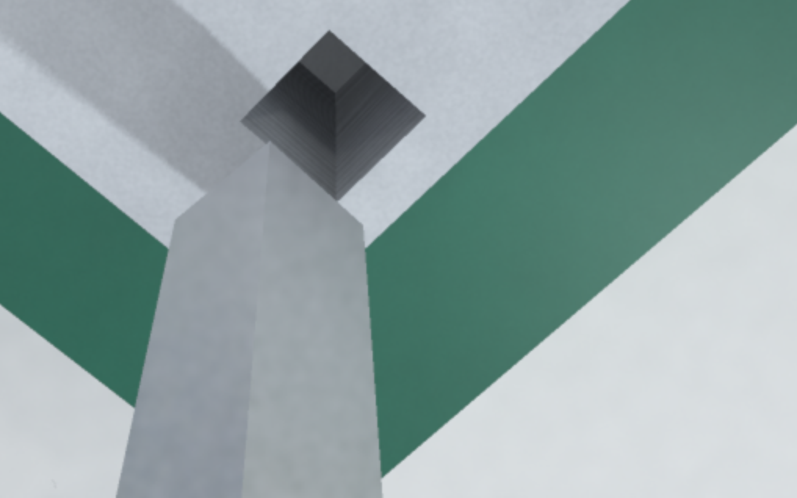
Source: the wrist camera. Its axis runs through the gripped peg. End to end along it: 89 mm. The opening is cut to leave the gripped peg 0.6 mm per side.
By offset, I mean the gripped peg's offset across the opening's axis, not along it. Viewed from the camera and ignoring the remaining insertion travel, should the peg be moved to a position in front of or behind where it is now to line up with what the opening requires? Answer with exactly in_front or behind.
in_front
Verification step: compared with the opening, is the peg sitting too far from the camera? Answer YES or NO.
YES
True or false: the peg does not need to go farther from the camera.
True
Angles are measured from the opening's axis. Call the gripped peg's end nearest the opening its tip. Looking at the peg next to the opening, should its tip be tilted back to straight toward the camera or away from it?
Its tip should be tilted back away from the camera.
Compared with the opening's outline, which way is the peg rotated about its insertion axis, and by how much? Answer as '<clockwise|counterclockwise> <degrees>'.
clockwise 4
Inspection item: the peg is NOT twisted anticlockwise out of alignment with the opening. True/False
True
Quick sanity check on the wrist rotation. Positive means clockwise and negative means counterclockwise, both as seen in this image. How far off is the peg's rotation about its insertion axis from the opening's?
4°
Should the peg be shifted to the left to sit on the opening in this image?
No
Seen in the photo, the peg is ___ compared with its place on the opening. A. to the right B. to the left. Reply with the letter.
B
